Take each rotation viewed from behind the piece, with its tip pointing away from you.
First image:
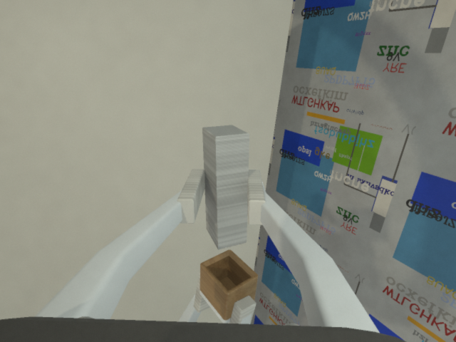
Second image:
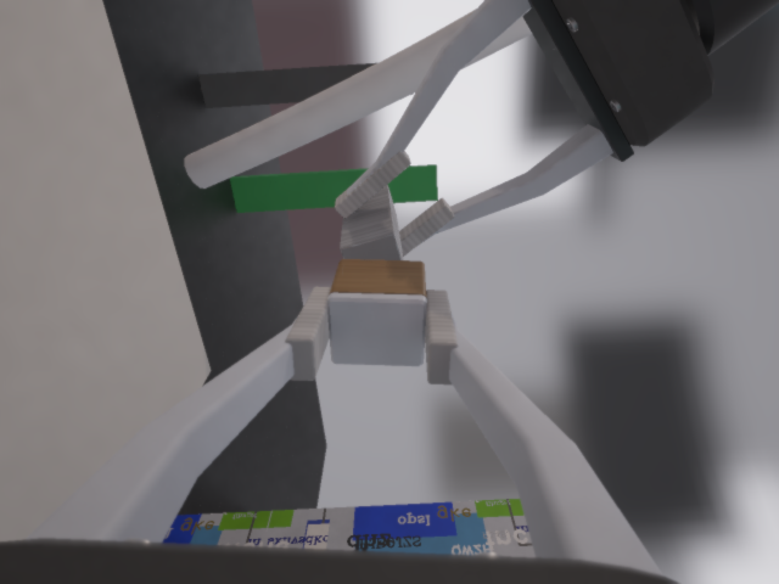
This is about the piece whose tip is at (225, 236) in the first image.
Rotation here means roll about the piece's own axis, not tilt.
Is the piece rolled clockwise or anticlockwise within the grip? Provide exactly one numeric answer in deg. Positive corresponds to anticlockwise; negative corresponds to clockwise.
24
